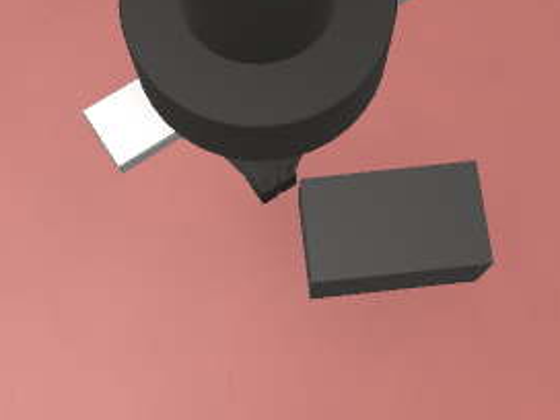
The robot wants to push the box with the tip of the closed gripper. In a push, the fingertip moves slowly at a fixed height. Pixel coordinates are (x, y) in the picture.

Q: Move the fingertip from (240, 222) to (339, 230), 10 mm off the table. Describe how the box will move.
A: It slides along with almost no turn.
